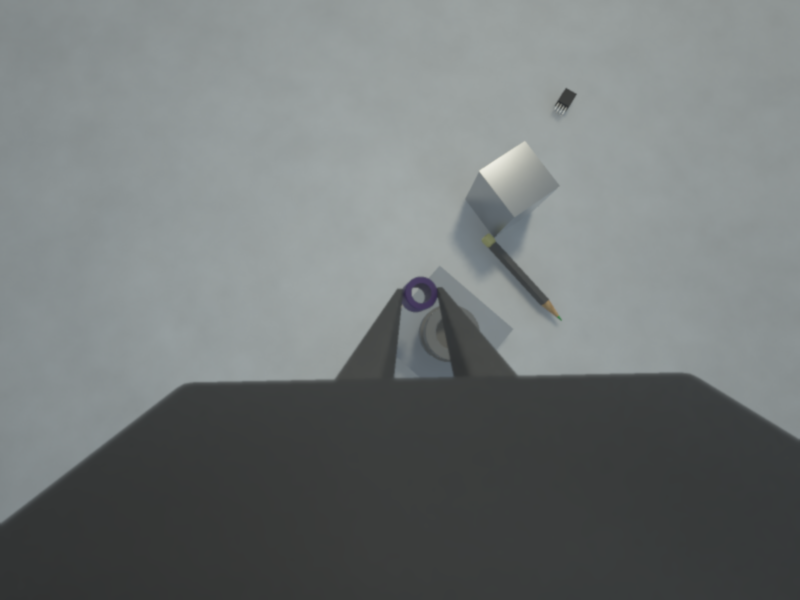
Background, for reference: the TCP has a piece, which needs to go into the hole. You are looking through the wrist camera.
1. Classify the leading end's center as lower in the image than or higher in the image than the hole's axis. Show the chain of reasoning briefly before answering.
Leading end at (415, 296), hole at (452, 332)
Gap along the axis ≈ 13.5 mm
Pushed straight in, it lands at (413, 299)
Its miss has a component of 32.7 px up in the image
Scale that way ≈ 1.51 px/mm
Offset = 32.7 / 1.51 = 21.7 mm
So: higher
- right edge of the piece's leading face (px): (430, 297)
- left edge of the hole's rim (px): (436, 332)
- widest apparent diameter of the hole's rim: 34 px
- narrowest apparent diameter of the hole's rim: 33 px
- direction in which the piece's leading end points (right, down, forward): [-0.18, 0.12, 0.98]
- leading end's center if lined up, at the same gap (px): (457, 332)
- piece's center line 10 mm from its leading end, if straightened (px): (416, 294)
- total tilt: 8°
